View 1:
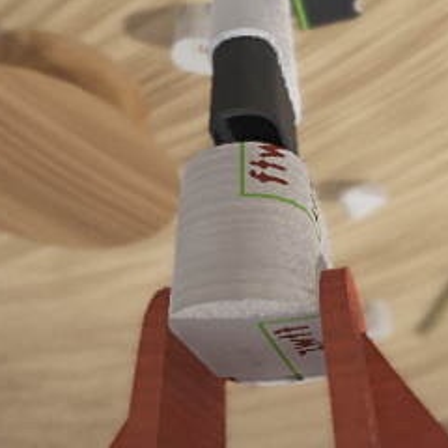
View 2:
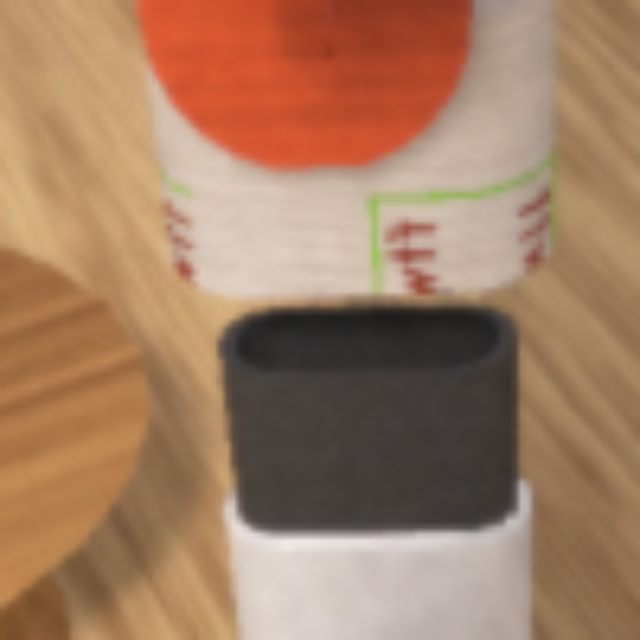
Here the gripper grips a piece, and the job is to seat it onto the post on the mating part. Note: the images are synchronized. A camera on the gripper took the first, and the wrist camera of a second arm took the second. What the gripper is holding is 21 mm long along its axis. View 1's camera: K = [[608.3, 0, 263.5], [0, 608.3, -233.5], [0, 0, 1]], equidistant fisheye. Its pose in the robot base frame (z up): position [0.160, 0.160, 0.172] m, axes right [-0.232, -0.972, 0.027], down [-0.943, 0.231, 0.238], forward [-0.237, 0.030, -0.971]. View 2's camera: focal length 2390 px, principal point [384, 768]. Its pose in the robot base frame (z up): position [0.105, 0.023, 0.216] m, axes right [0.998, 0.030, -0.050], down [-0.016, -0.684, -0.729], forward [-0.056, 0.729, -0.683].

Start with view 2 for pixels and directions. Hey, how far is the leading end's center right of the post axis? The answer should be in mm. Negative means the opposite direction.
0
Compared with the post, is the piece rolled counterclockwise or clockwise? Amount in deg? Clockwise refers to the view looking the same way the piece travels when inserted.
0°
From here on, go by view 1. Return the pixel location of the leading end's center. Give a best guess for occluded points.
[258, 207]
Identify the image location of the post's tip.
[257, 161]
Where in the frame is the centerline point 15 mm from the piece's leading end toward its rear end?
[262, 308]
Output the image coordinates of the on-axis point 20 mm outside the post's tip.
[261, 286]
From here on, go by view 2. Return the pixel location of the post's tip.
[367, 338]
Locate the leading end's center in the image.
[361, 244]
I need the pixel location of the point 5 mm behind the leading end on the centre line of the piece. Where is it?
[357, 182]
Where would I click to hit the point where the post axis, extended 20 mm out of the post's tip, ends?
[351, 91]
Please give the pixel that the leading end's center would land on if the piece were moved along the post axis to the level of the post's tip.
[367, 338]
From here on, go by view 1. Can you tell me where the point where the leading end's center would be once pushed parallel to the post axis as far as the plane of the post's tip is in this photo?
[257, 161]
